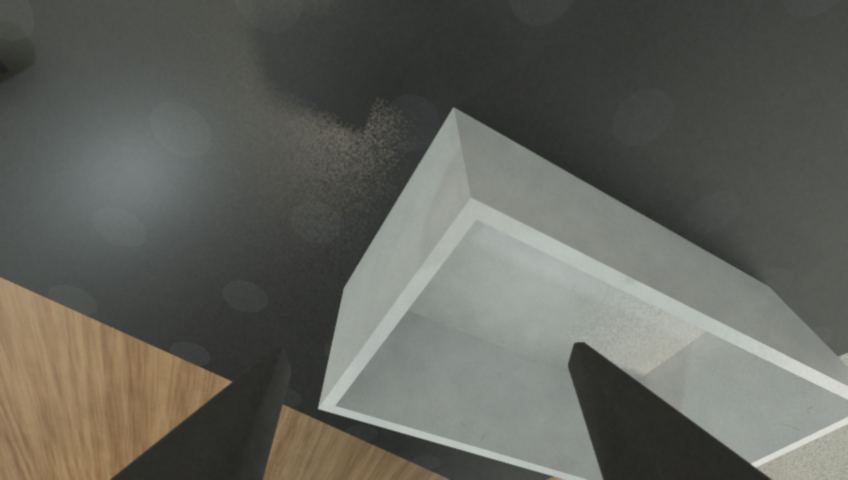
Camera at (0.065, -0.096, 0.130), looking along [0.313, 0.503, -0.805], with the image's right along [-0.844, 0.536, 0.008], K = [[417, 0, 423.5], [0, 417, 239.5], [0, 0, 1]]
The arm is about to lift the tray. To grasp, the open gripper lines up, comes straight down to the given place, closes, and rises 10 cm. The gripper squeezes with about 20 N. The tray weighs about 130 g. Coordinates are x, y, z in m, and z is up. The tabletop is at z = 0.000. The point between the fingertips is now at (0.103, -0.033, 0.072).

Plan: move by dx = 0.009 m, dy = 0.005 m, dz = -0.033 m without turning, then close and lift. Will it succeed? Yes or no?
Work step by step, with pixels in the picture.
Open fingertips: (303, 286) and (512, 281)
Their height above the table: 0.039 m
Way in: clear.
The fingers overlap it by 0.016 m from their tips.
Width at the pads: 0.010 m
Once gripped, the pads press on it head-on.
Weight: about 130 g
Center of mass: (571, 325), 0.077 m horizontally from the middle of where it's gripped
The pads can hold that.
Answer: Yes
